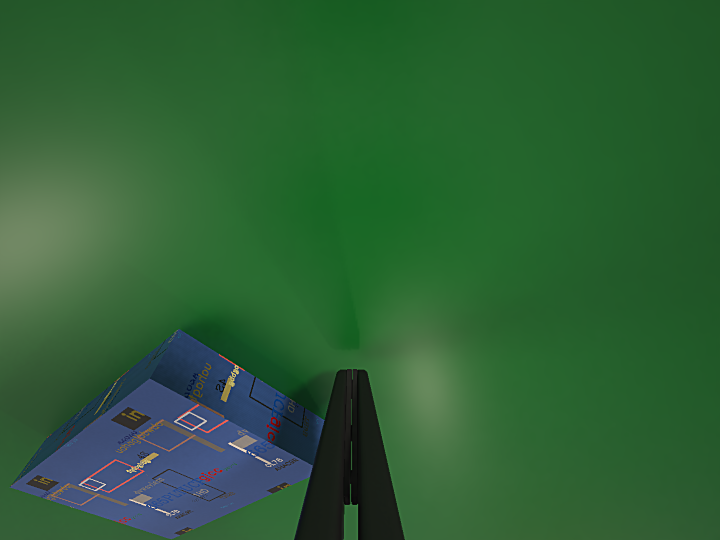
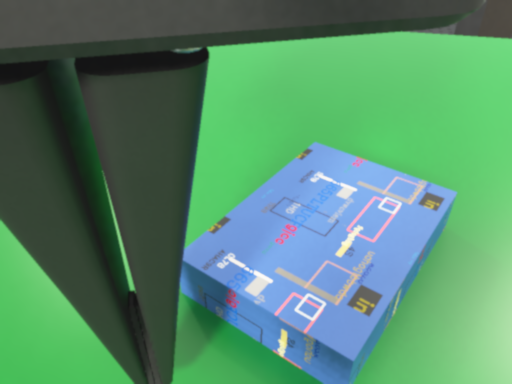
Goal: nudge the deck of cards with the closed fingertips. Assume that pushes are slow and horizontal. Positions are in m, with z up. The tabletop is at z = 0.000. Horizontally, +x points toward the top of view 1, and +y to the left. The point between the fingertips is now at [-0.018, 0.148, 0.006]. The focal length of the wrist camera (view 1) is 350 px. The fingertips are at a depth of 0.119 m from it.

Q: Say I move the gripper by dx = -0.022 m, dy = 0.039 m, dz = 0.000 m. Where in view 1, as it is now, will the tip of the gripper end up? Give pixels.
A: [248, 413]

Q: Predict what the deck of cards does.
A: It slides along with almost no turn.
